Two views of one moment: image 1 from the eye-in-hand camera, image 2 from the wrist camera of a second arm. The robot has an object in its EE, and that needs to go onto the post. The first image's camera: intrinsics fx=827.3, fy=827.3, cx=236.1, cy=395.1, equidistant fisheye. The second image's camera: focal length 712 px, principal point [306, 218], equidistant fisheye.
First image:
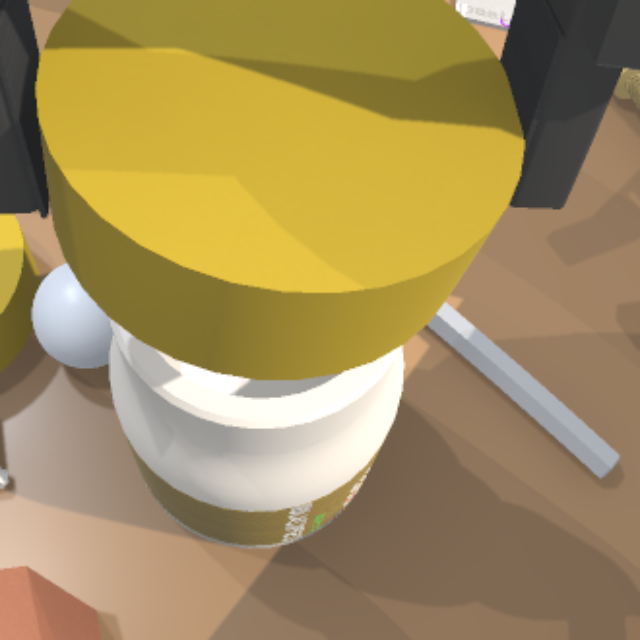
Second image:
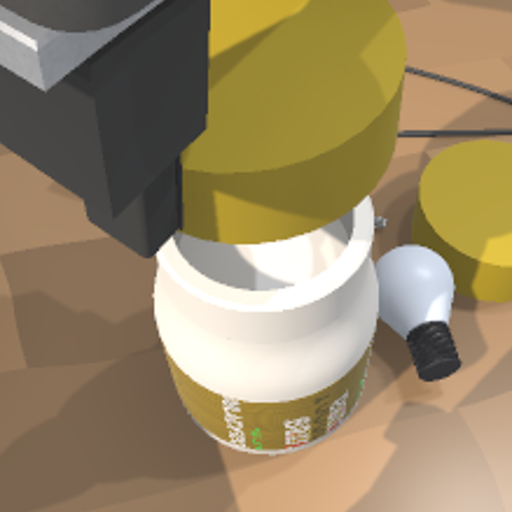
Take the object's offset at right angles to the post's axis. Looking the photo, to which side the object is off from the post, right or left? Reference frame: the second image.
Left
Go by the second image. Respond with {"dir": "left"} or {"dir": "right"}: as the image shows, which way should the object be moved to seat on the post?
{"dir": "right"}
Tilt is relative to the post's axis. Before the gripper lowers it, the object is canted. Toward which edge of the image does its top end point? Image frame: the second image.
Left
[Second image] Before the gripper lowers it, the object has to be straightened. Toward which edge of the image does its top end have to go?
Right
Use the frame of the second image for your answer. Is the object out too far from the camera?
Yes
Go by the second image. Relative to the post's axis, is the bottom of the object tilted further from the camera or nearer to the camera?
further
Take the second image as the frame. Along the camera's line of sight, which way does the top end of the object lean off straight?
Toward the camera
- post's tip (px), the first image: [260, 280]
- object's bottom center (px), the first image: [264, 187]
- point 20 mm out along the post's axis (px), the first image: [262, 212]
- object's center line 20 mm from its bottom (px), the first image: [286, 86]
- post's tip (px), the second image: [262, 213]
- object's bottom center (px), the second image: [252, 121]
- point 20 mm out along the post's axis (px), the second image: [259, 152]
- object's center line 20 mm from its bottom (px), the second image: [243, 49]
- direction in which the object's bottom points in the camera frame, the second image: [0.02, 0.54, 0.84]
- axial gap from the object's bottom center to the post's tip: 28 mm
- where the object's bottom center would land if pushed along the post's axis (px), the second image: [257, 210]
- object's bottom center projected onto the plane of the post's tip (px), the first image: [260, 286]
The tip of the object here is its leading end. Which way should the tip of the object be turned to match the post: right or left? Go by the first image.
Right
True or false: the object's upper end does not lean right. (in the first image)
false
